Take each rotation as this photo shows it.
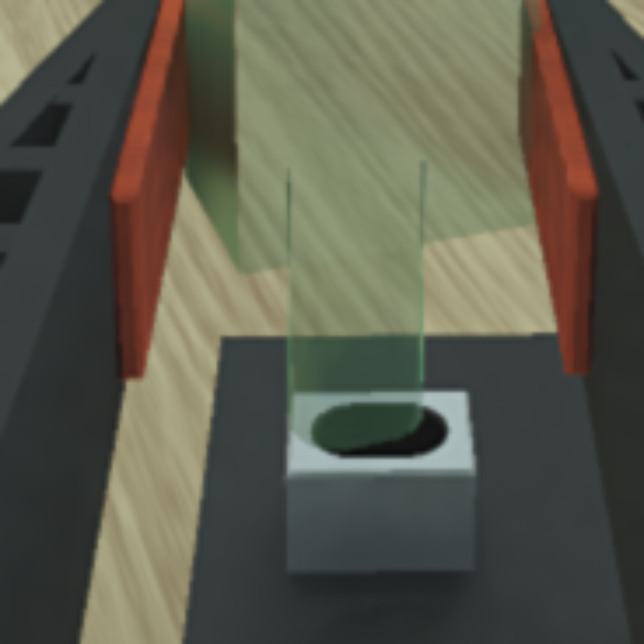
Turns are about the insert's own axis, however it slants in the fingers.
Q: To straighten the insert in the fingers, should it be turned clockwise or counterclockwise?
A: clockwise
